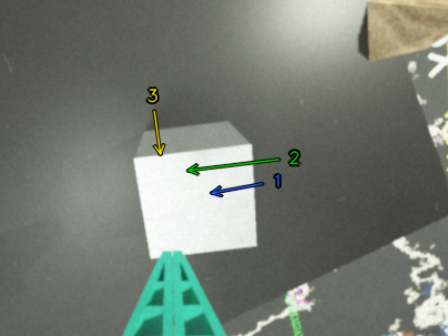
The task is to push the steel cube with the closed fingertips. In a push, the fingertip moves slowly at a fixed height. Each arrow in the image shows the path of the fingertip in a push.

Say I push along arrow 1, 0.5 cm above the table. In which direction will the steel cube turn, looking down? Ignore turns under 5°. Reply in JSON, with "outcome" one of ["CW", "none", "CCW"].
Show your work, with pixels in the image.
The push goes from [262, 183] to [212, 192].
In the image, it goes mostly left.
The center of mass is at [193, 182]. Projected to the push's height, it's at [190, 167].
The push's line passes below the center of mass.
Pushing left, below the center of mass, turns it clockwise.
Answer: {"outcome": "CW"}
